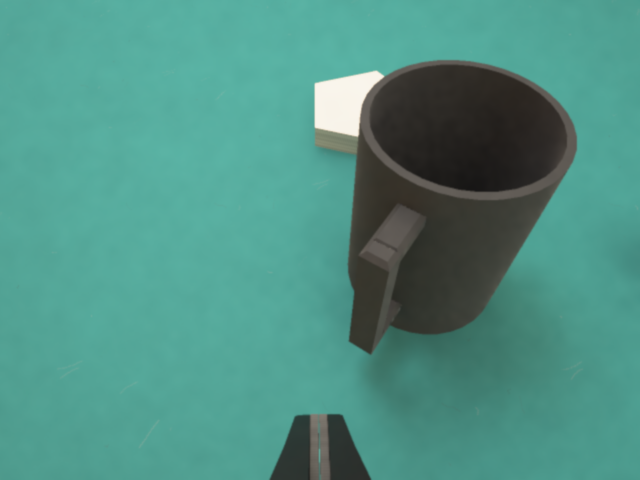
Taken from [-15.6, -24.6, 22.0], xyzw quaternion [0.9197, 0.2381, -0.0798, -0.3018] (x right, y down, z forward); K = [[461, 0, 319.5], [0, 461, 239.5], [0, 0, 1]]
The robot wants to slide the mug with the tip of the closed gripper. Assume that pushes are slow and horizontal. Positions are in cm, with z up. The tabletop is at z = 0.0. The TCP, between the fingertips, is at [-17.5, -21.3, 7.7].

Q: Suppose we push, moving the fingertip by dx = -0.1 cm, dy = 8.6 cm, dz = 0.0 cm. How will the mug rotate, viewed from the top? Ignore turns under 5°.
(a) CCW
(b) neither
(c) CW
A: b

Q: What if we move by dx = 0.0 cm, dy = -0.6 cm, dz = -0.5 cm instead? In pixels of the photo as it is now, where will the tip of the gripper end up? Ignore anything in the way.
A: [309, 442]

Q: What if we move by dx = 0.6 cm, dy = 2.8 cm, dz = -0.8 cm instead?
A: [374, 360]

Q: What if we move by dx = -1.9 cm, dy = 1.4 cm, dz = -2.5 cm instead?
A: [292, 376]
